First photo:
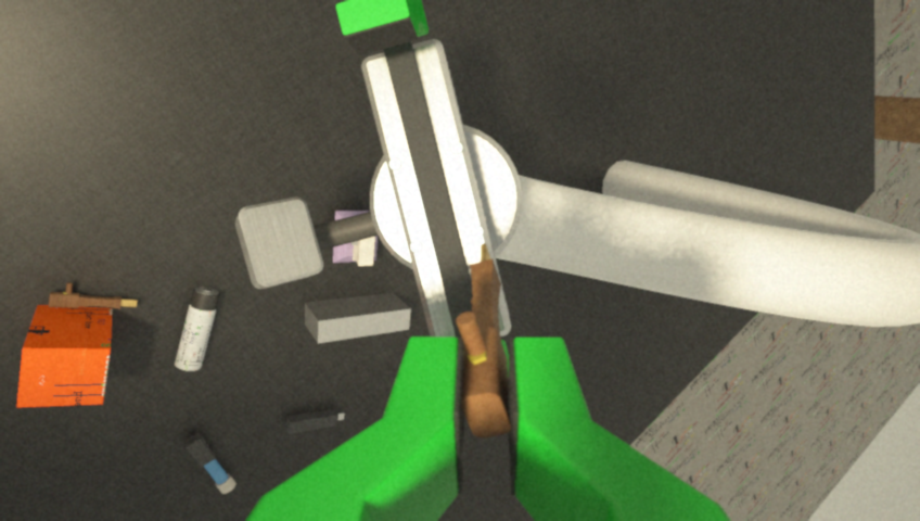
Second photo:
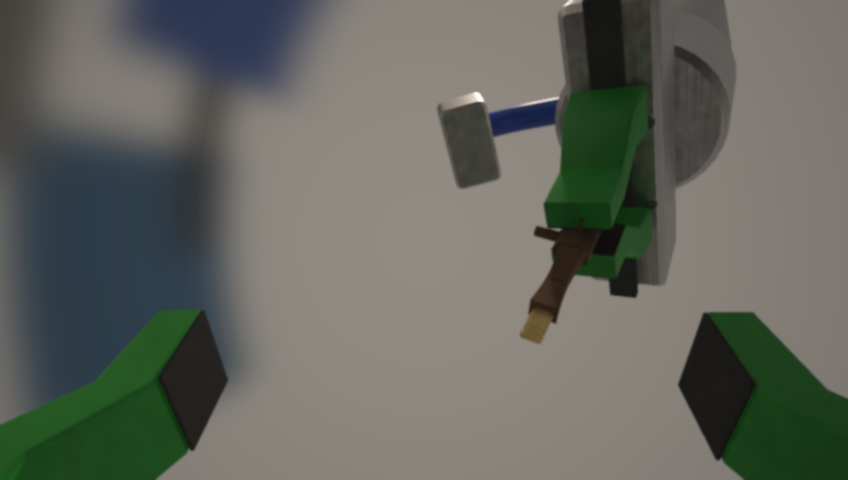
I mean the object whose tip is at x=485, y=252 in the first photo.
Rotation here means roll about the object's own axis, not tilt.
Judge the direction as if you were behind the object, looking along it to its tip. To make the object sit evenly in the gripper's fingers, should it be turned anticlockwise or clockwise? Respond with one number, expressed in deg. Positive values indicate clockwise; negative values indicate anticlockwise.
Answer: 15

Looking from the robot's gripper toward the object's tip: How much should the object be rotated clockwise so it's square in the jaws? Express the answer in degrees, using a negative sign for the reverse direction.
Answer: 15

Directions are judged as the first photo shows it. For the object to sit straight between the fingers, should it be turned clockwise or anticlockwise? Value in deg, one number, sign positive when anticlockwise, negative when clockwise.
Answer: -15
